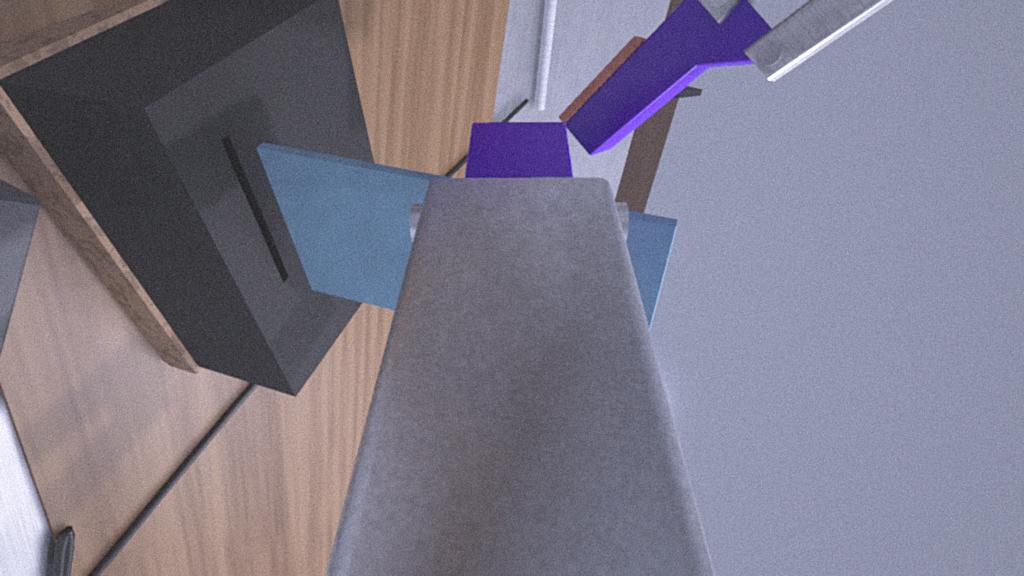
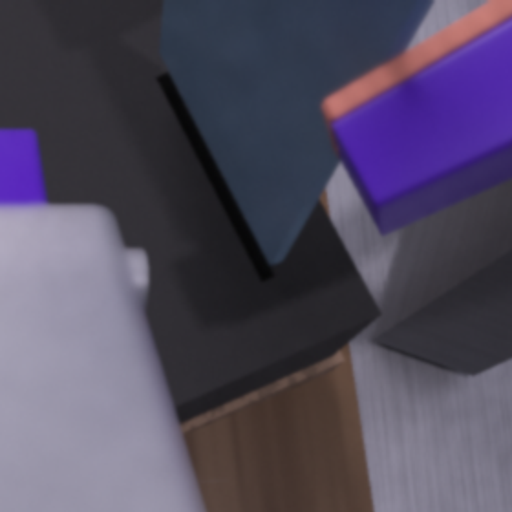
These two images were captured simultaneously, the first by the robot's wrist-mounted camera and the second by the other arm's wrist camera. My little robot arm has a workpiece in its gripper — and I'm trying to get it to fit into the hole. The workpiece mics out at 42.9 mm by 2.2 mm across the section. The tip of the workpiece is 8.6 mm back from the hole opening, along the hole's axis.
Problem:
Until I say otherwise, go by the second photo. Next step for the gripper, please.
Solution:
It's lined up and straight, so push it straight in.
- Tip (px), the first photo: [289, 224]
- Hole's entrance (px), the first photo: [259, 216]
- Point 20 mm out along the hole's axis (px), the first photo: [331, 233]
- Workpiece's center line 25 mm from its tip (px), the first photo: [383, 245]
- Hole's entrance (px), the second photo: [214, 174]
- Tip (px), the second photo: [219, 154]
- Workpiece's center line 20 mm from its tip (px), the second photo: [233, 98]
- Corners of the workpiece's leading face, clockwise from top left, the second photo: [159, 52], [170, 47], [282, 260], [270, 266]
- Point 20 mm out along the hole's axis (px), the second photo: [227, 124]
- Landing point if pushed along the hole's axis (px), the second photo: [214, 174]
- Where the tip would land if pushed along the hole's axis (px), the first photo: [259, 217]

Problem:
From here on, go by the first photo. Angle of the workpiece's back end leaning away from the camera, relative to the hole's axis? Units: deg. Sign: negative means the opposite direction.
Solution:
0.2

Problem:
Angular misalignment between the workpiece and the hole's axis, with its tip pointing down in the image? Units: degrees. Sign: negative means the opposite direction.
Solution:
0.4
